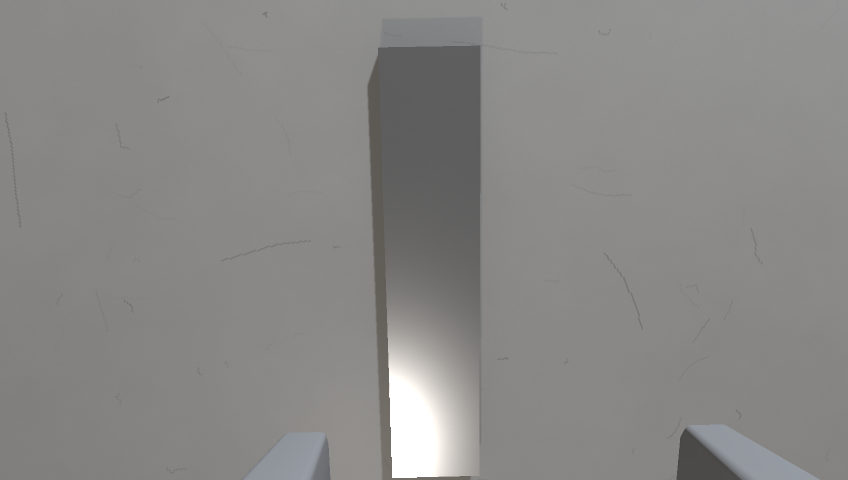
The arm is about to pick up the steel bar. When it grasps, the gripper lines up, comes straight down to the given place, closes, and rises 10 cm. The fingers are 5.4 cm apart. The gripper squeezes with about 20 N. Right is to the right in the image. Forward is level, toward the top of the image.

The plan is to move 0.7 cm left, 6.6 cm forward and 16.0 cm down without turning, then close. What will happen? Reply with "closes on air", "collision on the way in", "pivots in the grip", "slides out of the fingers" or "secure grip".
pivots in the grip
